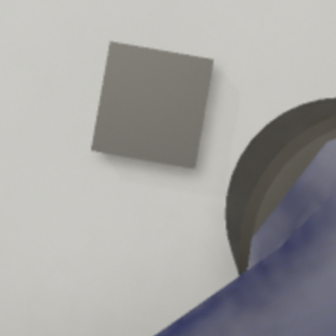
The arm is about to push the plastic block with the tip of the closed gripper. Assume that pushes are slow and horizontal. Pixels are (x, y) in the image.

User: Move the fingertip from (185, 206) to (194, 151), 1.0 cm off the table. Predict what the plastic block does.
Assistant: It slides, and turns counterclockwise by about 25° (seen from above).
